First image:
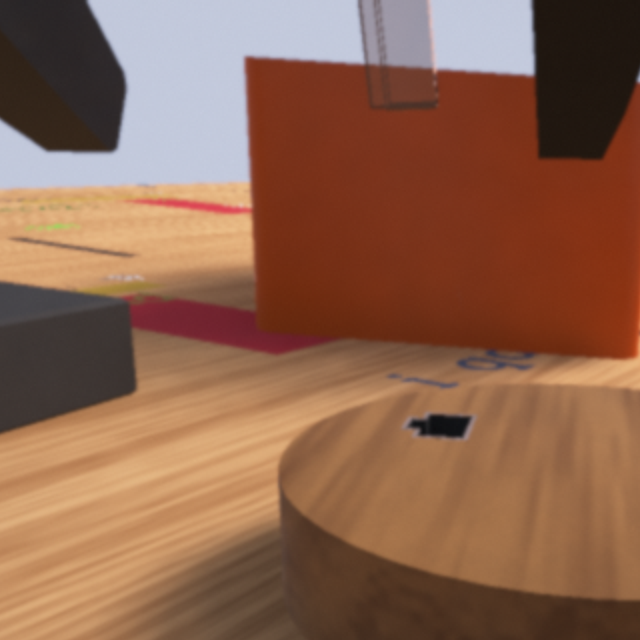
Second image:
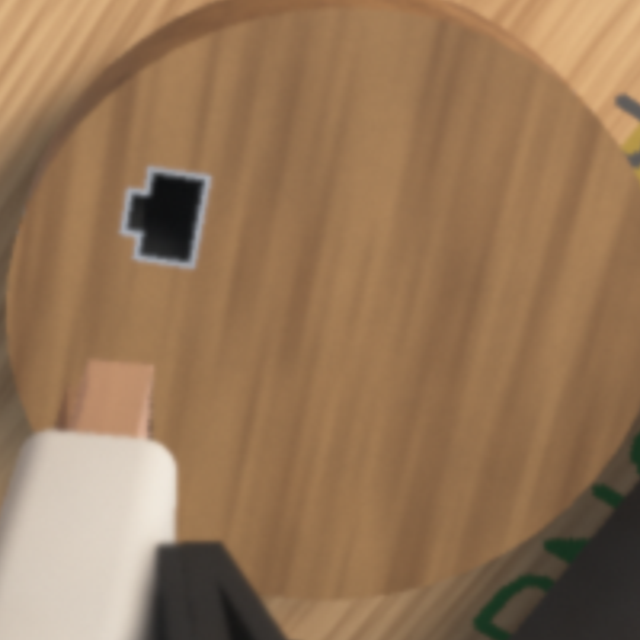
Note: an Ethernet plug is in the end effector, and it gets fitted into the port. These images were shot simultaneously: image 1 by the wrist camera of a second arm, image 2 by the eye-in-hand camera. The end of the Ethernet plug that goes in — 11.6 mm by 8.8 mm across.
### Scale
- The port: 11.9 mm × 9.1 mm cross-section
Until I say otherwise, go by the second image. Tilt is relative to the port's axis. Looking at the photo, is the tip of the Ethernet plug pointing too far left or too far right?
It's pointing too far right.
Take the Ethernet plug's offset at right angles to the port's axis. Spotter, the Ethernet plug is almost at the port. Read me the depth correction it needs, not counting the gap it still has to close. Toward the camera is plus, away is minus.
+4 mm
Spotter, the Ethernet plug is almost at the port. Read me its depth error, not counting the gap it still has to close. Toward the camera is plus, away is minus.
-4 mm
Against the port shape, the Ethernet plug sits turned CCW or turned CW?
CCW
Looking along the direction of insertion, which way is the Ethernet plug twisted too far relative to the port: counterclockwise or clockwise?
counterclockwise
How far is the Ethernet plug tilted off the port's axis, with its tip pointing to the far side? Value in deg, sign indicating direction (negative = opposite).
-6
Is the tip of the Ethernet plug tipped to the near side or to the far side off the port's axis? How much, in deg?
near side, 6 degrees
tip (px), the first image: [413, 105]
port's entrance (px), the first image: [445, 425]
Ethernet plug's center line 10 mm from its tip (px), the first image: [405, 23]
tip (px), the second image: [120, 408]
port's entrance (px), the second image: [171, 218]
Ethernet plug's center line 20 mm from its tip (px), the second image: [90, 531]
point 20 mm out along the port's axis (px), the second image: [171, 279]
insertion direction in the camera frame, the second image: [0.07, -0.36, 0.93]
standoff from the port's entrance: 46 mm
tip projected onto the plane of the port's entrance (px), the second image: [132, 242]
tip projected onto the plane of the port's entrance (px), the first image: [411, 431]
